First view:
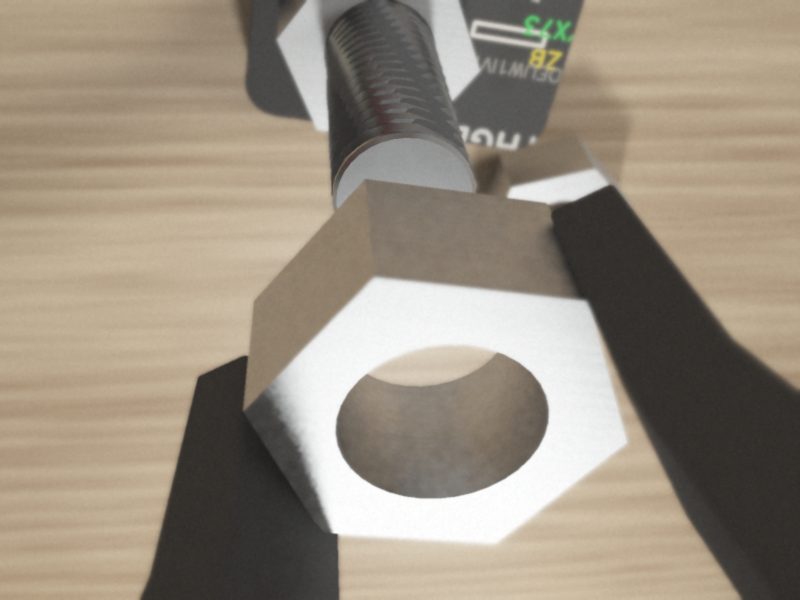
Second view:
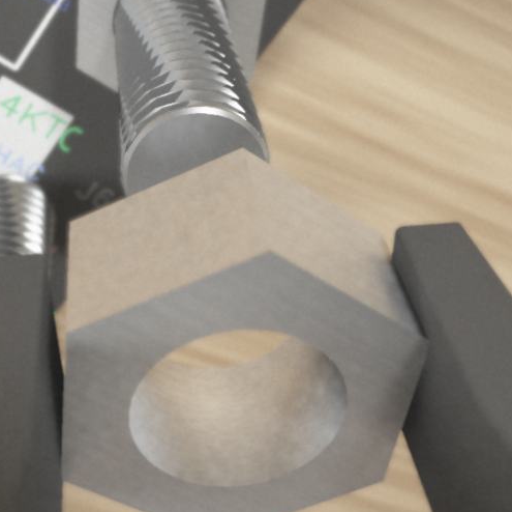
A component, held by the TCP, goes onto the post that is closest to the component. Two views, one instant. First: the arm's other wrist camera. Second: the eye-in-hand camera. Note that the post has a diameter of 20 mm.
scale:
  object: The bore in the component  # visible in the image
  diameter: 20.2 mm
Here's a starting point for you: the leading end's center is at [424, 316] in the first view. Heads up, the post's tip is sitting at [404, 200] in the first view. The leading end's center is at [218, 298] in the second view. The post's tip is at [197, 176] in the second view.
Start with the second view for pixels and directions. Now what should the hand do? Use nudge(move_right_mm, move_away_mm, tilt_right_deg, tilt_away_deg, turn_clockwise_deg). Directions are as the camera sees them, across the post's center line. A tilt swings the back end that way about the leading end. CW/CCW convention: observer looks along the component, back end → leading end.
nudge(0.0, 0.0, 0, 0, 0)

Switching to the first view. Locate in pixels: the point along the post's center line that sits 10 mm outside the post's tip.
[411, 241]

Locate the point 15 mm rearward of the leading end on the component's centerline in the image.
[440, 412]

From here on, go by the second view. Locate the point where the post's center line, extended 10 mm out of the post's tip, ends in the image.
[204, 219]

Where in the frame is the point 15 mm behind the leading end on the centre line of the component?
[236, 398]

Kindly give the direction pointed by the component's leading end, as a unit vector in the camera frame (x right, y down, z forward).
[-0.08, -0.59, 0.80]

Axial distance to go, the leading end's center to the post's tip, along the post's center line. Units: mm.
25 mm

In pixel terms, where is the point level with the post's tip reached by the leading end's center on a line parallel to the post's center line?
[197, 176]

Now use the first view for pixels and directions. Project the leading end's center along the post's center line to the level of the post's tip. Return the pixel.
[404, 200]
